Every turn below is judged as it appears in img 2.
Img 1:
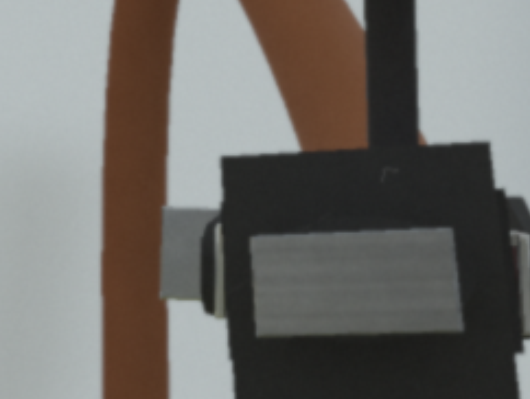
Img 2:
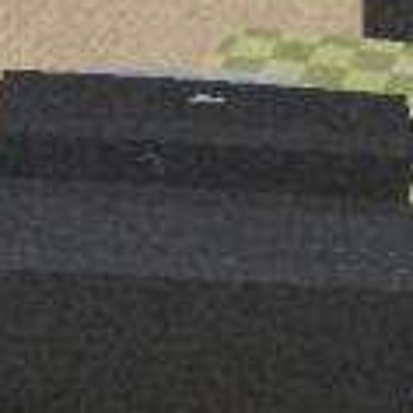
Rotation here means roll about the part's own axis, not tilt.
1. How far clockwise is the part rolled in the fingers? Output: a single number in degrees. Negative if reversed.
4

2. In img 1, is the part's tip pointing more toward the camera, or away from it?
toward
